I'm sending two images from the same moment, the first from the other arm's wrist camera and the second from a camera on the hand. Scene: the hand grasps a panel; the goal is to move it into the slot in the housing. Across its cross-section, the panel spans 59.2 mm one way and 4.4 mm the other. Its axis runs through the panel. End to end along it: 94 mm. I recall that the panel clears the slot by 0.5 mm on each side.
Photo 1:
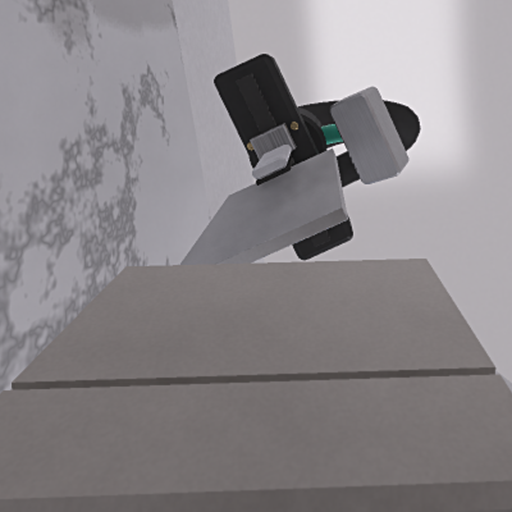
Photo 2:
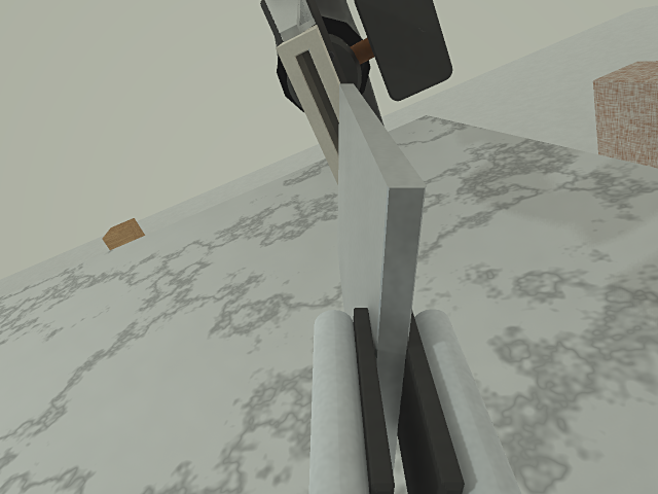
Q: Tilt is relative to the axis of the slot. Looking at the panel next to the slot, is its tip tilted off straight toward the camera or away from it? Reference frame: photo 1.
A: Its tip is tilted off away from the camera.
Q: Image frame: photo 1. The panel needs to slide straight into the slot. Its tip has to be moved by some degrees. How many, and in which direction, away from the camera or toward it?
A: 2 degrees, toward the camera.
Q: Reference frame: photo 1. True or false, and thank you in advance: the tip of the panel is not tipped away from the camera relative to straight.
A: False
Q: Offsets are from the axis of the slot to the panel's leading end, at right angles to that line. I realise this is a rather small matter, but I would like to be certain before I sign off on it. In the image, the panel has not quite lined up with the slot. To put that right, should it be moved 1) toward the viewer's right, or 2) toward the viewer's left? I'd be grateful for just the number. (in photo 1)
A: 1
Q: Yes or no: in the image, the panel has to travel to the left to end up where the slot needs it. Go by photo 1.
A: No
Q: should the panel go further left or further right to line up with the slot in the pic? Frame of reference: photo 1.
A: further right
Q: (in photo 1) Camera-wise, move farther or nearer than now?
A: Nearer
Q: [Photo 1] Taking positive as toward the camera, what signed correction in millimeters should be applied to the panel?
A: +3 mm
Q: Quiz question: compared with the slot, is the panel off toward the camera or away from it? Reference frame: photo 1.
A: Away from it
